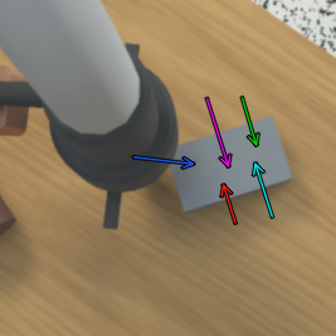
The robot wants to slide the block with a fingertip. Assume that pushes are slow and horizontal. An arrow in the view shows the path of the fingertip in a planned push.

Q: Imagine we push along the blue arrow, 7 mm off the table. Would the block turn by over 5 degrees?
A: No.
